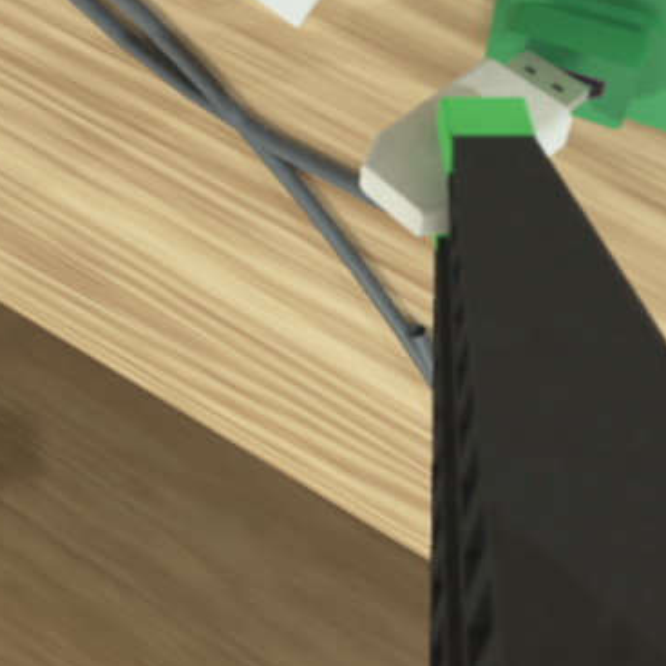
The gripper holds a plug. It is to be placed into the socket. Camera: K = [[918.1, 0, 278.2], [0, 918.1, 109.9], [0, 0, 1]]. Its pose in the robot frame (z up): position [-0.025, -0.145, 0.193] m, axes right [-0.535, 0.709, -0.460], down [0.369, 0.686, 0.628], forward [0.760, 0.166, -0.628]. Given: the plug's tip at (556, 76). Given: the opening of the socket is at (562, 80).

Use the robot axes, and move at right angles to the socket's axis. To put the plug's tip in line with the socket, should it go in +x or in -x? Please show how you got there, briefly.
Move right ≈ 1.3 mm, along [-0.52, 0.85, 0.00]
Move away from the camera ≈ 2.8 mm, along [0.85, 0.52, 0.00]
x: 1.3 × -0.52 + 2.8 × 0.85 = 1.7 mm
Answer: +x

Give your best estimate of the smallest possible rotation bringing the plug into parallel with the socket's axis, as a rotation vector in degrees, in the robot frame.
[-16, -16, 0]

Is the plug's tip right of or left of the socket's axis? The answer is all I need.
left

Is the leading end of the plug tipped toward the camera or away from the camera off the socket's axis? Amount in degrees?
toward, 5 deg

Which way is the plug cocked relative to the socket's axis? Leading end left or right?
right

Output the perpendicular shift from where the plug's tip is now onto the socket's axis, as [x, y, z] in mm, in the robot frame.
[1.7, 2.5, 0.0]

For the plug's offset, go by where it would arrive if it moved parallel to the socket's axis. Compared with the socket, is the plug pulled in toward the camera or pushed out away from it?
Pulled in

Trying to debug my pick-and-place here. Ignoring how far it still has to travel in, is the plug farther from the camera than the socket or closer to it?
Closer
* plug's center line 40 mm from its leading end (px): (403, 190)
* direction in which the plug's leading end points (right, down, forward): [0.76, -0.49, 0.42]
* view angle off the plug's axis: 50 deg
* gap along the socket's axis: 2.7 mm
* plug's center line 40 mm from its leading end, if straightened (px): (487, 230)
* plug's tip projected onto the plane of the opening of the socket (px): (560, 67)
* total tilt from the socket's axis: 22 deg
